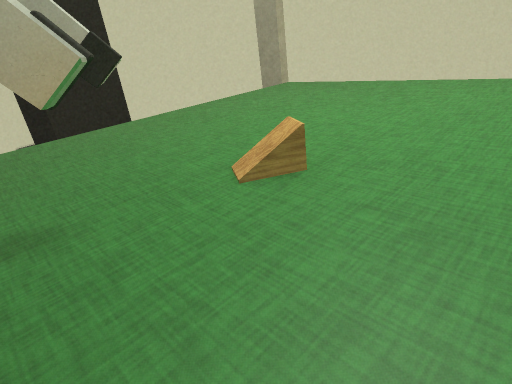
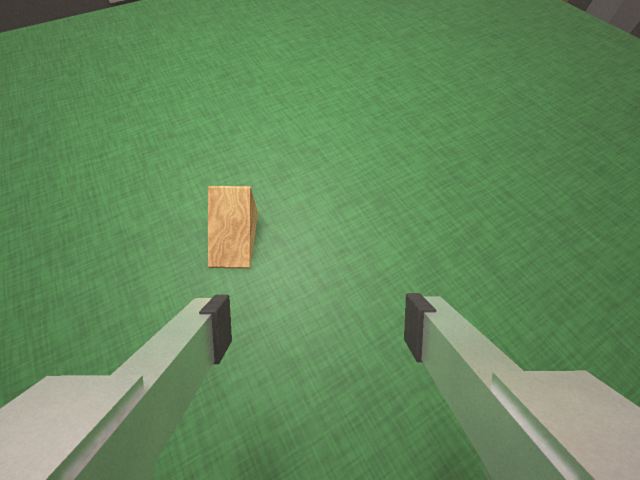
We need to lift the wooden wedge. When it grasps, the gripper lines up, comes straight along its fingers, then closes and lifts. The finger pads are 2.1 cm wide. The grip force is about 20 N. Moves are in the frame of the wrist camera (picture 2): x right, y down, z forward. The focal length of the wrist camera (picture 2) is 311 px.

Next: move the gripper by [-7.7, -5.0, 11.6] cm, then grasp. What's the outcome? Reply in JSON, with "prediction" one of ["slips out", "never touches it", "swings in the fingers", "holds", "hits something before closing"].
{"prediction": "holds"}
